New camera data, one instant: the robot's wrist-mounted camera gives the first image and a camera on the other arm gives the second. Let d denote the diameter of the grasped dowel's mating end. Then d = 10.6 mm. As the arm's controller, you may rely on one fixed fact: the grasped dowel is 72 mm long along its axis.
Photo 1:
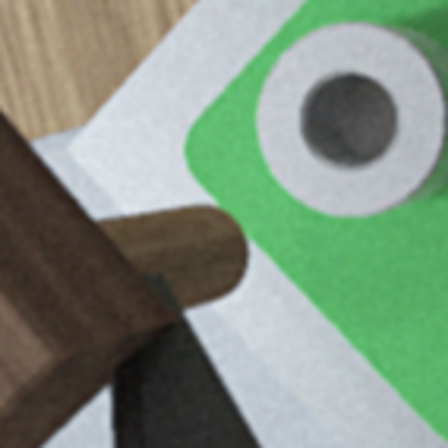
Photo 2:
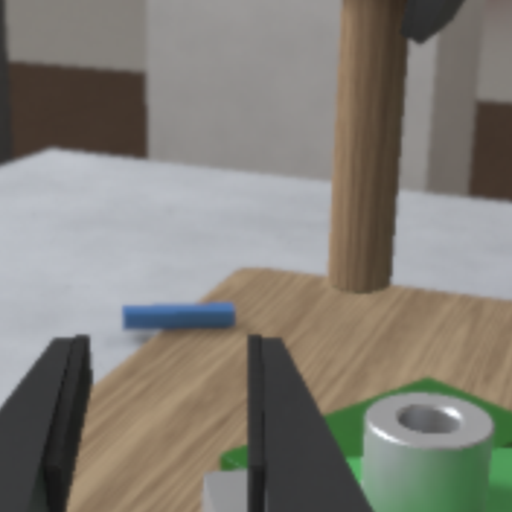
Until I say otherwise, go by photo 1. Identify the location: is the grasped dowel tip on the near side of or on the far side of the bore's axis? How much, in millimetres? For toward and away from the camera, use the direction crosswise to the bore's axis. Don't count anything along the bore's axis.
10.9 mm to the far side
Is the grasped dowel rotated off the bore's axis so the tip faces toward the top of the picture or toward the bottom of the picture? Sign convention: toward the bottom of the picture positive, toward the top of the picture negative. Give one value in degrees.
+1
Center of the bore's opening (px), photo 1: [349, 120]
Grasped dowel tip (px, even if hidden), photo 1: [203, 253]
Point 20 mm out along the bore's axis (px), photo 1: [301, 123]
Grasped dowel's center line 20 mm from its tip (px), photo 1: [132, 269]
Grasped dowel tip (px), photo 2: [358, 284]
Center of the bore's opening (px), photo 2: [429, 418]
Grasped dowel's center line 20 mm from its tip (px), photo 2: [366, 164]
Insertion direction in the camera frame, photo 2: [-0.02, 0.94, 0.35]
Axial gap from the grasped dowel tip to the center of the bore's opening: 27.1 mm
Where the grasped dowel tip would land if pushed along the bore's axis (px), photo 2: [350, 432]
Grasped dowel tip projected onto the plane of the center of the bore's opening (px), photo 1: [279, 232]
